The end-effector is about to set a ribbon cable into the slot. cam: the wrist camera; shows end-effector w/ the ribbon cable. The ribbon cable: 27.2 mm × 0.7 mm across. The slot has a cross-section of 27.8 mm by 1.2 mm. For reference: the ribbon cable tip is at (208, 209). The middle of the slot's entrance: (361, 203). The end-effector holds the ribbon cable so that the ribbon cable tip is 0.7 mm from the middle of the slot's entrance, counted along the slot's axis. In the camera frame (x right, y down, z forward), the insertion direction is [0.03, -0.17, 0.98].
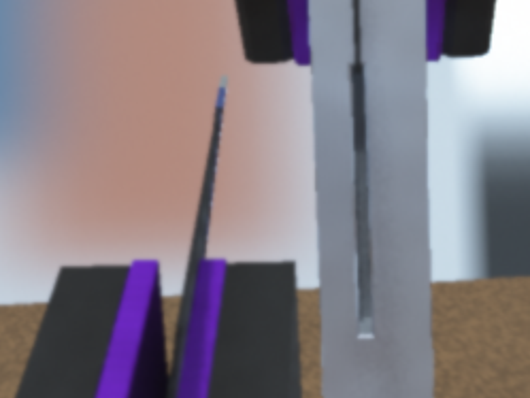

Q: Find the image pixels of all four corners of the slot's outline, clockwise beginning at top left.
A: (351, 66), (364, 65), (372, 335), (359, 335)
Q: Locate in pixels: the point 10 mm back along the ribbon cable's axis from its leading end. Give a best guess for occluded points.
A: (201, 250)
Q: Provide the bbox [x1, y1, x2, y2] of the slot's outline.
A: [351, 65, 372, 335]
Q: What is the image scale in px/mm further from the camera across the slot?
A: 9.7
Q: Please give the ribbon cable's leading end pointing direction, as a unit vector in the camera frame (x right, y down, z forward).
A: [-0.01, -0.17, 0.99]
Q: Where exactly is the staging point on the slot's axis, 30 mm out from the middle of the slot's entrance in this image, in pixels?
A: (366, 352)
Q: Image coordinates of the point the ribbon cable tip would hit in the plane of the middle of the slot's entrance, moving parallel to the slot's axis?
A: (209, 206)
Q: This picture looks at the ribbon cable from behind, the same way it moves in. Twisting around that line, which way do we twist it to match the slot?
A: Counterclockwise.
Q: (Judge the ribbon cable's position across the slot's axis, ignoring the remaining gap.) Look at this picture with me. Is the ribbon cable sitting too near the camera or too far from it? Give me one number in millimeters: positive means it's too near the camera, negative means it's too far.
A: -2.2 mm
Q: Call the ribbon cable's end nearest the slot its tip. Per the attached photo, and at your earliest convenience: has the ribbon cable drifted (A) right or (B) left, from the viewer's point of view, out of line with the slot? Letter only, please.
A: B
